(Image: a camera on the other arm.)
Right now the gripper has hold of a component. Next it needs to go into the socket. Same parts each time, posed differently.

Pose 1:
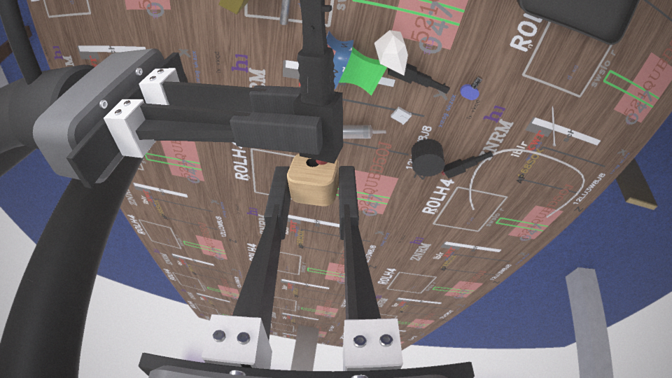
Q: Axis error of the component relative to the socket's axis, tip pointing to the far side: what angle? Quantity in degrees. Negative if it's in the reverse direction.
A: 0
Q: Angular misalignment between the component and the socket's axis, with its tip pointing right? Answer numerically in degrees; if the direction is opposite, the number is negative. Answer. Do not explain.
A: 0
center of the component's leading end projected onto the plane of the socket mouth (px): (322, 162)

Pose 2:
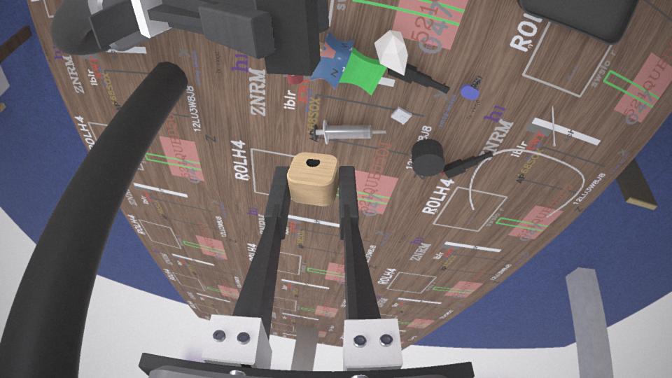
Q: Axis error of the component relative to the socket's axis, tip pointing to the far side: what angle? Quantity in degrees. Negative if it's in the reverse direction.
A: 0
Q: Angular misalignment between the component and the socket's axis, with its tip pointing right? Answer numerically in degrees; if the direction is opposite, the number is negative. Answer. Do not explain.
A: 0
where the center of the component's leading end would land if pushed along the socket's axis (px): (306, 170)

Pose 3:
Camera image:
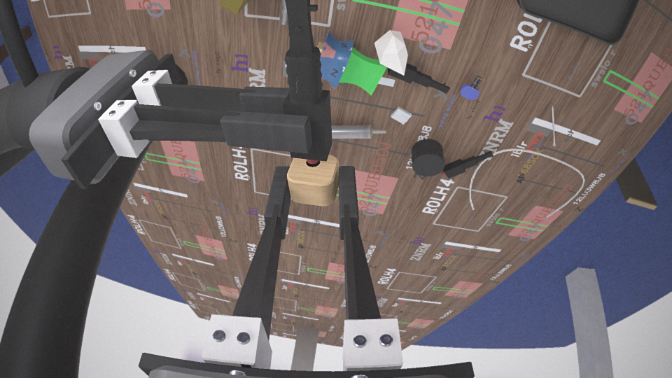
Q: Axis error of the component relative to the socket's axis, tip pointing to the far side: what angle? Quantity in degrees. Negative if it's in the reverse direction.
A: 0
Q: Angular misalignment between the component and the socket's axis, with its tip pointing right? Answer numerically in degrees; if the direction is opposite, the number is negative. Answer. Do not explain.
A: 0
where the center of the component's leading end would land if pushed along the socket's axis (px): (313, 162)

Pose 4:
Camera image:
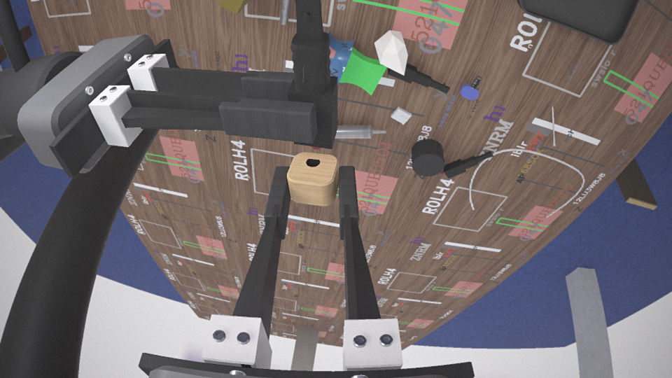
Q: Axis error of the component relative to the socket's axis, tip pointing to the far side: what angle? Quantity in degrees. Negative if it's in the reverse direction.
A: 9
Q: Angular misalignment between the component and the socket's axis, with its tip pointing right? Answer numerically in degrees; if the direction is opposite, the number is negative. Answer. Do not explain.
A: -1
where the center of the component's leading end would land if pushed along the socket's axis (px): (318, 162)

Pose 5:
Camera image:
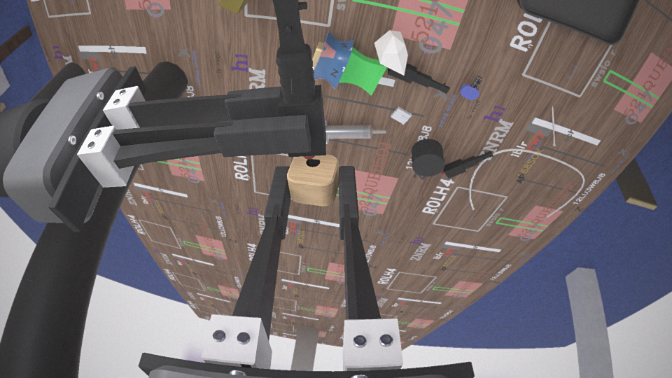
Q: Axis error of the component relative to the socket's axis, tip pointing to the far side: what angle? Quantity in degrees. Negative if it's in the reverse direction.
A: 5
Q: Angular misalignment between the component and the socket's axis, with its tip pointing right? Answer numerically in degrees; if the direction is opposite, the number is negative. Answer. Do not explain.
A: 2
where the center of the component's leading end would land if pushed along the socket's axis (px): (310, 161)

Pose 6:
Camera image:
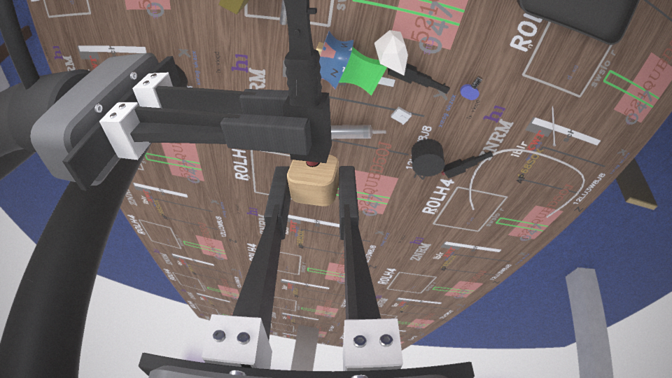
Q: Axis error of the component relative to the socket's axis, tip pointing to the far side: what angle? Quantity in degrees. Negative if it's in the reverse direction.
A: 0
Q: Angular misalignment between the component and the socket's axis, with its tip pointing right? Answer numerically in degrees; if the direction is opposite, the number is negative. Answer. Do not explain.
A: 0
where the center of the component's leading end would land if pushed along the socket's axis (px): (312, 162)

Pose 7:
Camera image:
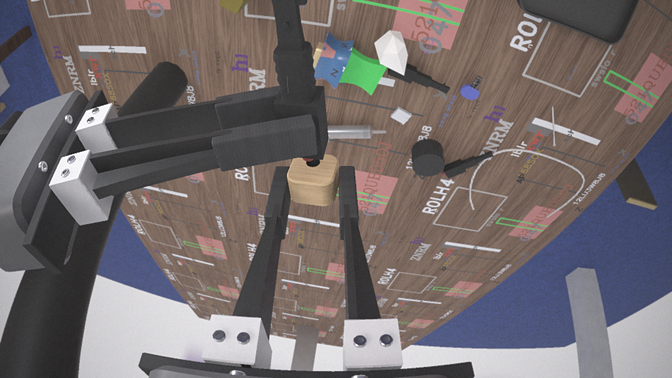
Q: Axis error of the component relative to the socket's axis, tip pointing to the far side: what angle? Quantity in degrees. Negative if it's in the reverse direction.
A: 5
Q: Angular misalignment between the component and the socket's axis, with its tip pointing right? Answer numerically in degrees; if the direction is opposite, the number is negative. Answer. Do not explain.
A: 2
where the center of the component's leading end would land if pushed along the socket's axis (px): (310, 169)

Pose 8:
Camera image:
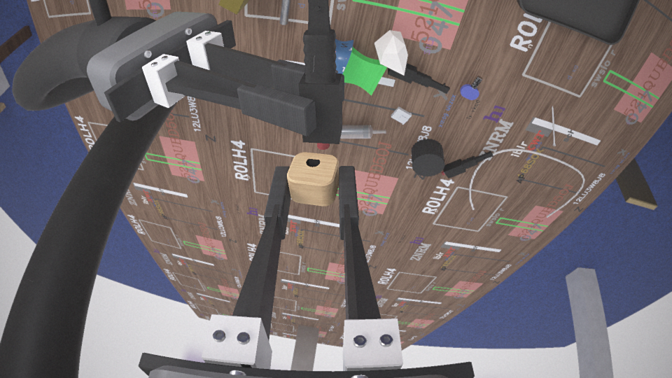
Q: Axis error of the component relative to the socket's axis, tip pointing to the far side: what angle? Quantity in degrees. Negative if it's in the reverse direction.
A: -6
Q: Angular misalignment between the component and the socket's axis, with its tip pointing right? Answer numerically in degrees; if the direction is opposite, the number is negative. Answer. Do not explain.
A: -2
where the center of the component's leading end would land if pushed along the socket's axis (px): (323, 154)
